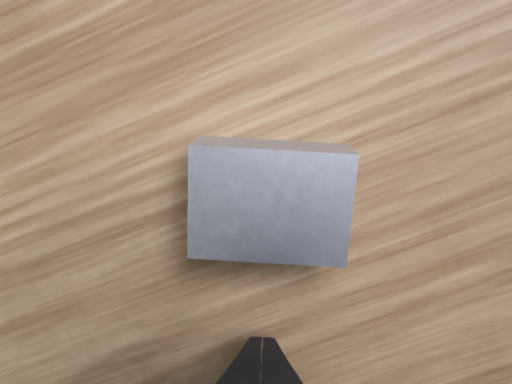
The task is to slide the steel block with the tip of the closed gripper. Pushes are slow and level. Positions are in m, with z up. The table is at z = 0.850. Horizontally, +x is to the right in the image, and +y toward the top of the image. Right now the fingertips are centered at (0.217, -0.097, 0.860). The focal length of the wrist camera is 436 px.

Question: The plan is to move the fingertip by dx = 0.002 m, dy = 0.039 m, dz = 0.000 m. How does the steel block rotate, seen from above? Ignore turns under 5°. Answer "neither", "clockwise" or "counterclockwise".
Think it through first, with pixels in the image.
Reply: The push goes from (262, 344) to (269, 213).
In the image, it goes mostly up.
The center of mass is at (269, 199).
The push's line passes through the center of mass.
Pushing up, through the center of mass, slides it with almost no turn.
Answer: neither
